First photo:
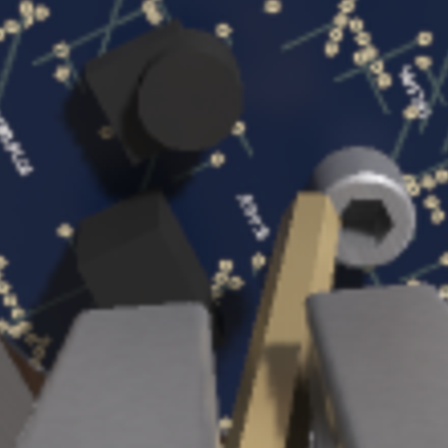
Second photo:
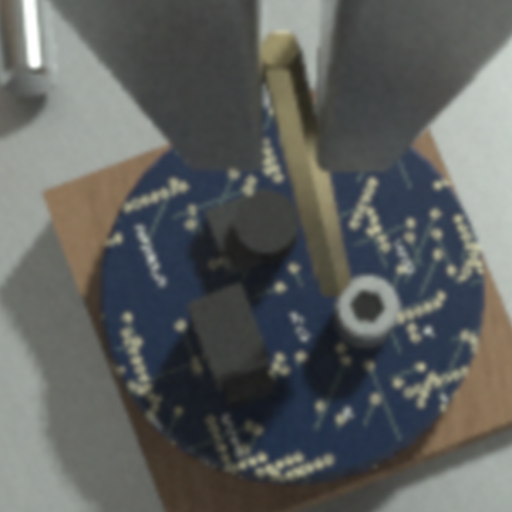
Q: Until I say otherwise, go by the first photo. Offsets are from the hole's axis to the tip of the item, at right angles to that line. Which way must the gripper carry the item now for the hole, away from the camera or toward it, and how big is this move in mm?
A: Away from the camera, 3 mm.
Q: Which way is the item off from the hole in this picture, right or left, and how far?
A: Left, 4 mm
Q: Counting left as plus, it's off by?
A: 4 mm
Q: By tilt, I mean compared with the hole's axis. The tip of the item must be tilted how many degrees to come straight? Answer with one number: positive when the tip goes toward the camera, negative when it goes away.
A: +9°
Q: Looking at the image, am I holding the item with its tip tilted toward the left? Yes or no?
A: No
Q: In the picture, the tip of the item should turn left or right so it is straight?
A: left
